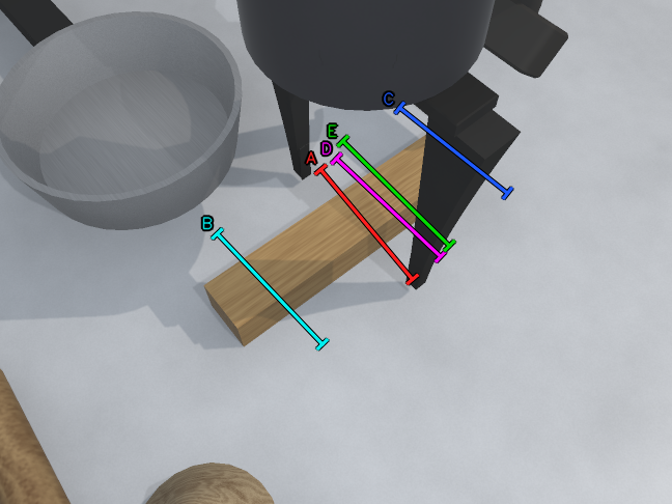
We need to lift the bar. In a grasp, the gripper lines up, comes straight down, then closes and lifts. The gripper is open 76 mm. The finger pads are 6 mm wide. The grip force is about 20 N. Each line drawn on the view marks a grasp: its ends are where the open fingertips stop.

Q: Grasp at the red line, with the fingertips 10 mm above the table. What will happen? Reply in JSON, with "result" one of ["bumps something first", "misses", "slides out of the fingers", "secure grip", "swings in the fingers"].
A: {"result": "secure grip"}
